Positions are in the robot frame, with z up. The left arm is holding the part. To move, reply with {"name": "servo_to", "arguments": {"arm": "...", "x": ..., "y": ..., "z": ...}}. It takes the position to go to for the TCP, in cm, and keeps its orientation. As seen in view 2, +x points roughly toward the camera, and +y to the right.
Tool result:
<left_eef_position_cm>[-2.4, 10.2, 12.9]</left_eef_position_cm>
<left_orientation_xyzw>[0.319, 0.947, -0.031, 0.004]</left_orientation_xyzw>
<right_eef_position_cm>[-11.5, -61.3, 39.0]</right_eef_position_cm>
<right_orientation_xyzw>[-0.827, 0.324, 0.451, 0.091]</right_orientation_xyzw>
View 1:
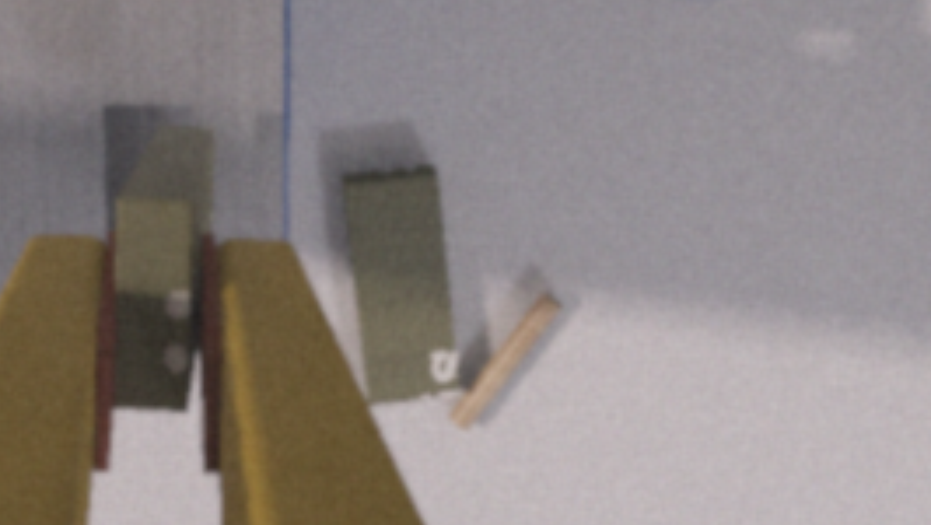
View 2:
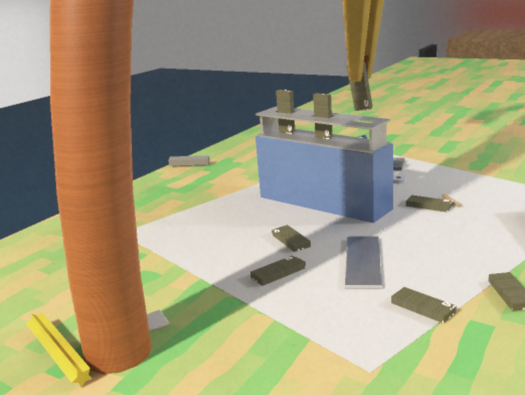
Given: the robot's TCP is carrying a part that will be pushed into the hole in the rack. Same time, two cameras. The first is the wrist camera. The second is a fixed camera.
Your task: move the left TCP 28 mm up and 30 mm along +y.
{"name": "servo_to", "arguments": {"arm": "left", "x": -2.4, "y": 13.2, "z": 15.7}}
